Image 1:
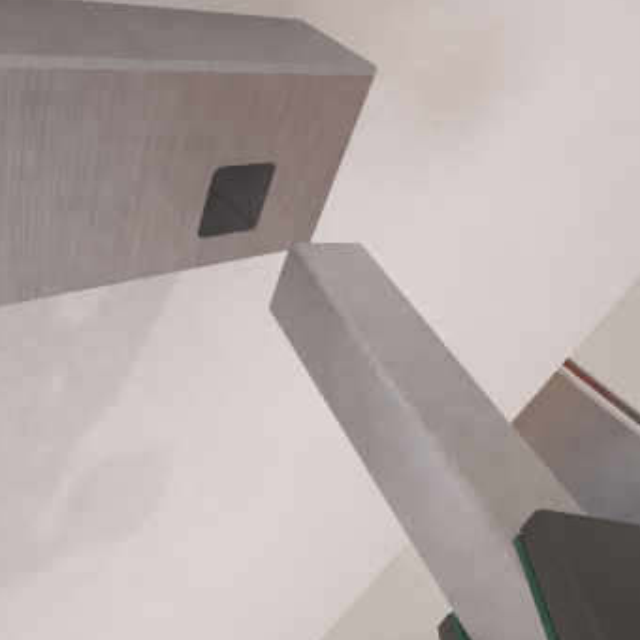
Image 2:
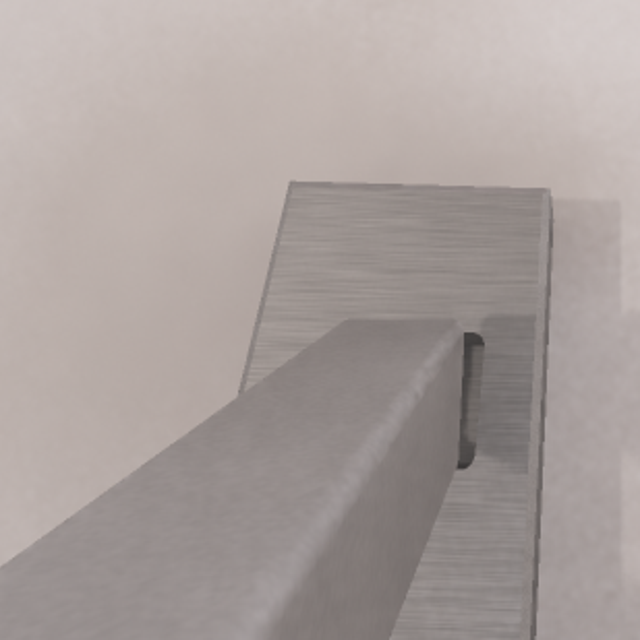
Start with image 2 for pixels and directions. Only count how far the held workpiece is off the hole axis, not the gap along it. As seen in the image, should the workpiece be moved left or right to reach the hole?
Left
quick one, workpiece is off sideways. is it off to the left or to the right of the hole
to the right
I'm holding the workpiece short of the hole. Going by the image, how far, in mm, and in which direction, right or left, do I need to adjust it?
0.8 mm, left
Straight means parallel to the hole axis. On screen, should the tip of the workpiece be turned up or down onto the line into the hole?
down
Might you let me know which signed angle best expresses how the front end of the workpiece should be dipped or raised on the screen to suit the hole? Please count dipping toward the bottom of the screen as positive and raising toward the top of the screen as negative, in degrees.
+16°
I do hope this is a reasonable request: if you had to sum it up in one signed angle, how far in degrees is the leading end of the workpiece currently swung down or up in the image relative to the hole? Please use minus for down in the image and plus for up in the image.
+16°
